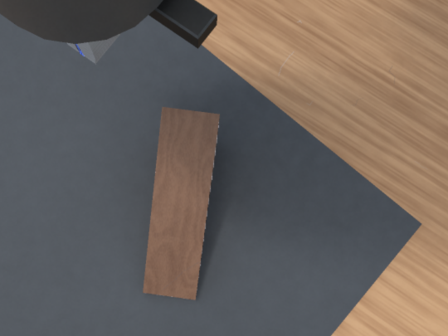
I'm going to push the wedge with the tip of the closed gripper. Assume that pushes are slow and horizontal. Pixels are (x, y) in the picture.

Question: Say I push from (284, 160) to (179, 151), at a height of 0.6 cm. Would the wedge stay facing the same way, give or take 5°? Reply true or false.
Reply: false
